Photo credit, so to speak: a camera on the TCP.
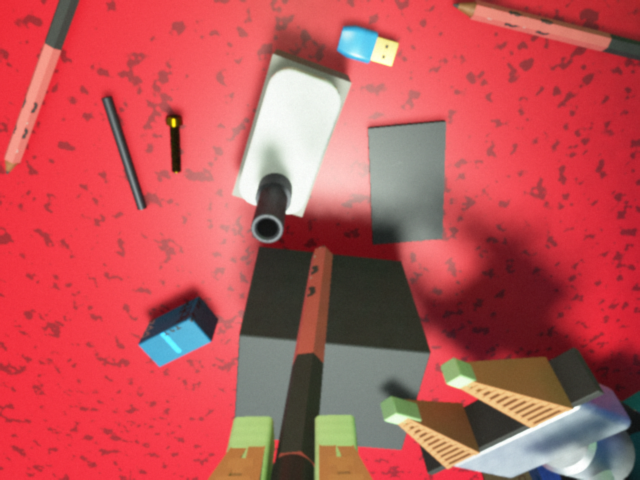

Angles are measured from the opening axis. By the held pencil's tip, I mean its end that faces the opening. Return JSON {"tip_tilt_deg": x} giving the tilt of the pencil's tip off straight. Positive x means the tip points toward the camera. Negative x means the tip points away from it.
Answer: {"tip_tilt_deg": -5}
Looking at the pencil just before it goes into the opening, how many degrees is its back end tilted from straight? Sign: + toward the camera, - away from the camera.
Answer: +5°
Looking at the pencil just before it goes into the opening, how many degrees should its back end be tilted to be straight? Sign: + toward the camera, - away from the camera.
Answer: -5°
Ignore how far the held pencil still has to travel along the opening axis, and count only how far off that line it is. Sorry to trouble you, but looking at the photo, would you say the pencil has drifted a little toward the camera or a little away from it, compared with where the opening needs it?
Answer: away
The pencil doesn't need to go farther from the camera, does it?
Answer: No, it doesn't.
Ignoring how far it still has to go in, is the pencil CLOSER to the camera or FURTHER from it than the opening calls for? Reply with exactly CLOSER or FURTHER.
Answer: FURTHER
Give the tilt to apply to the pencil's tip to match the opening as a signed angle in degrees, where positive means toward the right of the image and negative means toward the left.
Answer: -4°
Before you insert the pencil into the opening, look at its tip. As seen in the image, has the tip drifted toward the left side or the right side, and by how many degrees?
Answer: The right side, 4 degrees
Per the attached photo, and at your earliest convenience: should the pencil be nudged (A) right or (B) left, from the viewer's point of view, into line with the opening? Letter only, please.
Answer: B
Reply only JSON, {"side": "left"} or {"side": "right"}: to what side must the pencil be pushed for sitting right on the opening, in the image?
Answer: {"side": "left"}
